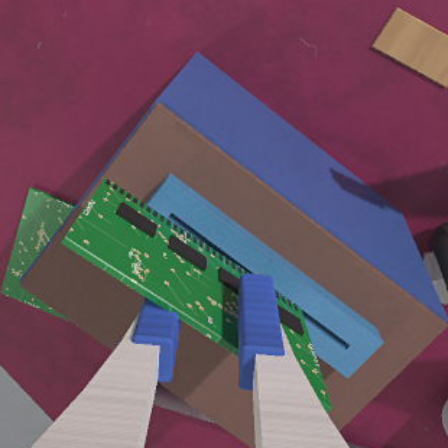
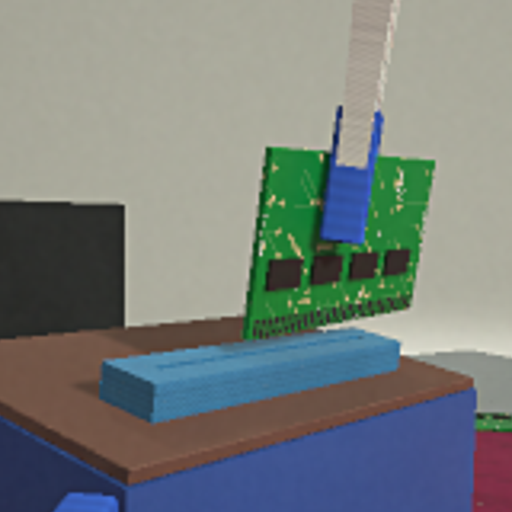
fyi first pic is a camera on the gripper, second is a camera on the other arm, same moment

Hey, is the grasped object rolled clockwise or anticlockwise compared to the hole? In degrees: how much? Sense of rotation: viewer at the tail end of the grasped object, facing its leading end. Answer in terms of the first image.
anticlockwise, 2.4 degrees

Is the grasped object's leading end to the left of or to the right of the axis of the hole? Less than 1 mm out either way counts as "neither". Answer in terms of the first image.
left

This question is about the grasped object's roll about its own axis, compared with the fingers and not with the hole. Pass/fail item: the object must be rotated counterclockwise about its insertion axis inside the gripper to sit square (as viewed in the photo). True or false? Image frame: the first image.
True

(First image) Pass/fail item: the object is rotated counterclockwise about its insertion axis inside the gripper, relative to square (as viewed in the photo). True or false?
False

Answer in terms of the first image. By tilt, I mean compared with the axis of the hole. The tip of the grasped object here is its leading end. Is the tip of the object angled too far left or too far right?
Too far left

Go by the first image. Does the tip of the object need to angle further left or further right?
Further right

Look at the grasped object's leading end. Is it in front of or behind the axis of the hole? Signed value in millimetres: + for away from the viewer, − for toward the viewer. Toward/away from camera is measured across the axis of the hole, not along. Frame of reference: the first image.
-12.6

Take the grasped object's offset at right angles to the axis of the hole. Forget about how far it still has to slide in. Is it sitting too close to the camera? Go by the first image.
Yes

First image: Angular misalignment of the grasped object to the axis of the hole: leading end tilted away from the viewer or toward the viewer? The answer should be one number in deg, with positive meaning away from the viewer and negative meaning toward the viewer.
0.4

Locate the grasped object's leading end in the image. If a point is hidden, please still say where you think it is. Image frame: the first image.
(203,246)

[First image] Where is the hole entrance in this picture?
(260,283)

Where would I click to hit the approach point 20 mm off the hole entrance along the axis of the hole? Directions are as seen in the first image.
(265,325)

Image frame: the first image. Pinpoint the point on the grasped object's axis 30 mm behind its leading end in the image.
(201,308)

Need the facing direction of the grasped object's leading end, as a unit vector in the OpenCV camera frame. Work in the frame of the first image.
[0.01, -0.22, 0.97]

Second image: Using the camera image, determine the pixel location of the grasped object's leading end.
(336,322)

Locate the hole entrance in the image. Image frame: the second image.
(273,349)

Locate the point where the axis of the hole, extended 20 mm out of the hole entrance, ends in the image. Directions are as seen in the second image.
(285,254)

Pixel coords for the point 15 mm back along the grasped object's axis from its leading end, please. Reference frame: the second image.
(346,256)

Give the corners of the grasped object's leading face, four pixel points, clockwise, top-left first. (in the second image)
(244,338), (402,308), (408,309), (250,340)

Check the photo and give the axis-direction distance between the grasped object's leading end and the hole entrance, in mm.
4.4 mm

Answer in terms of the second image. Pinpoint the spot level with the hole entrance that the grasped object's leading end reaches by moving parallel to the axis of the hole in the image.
(333,341)

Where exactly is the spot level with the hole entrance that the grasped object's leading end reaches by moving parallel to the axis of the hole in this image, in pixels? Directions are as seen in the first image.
(204,238)
